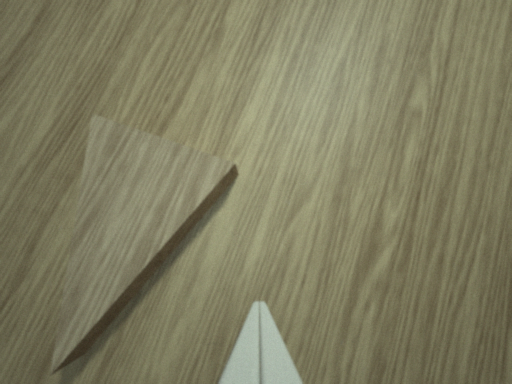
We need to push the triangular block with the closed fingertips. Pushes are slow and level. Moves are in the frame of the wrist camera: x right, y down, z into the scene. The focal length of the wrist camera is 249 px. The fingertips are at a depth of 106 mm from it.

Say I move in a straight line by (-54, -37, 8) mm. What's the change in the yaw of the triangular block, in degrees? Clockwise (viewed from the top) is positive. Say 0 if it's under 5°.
0

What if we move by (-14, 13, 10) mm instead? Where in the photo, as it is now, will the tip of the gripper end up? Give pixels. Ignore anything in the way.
(229, 321)

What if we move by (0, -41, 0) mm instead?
(259, 207)
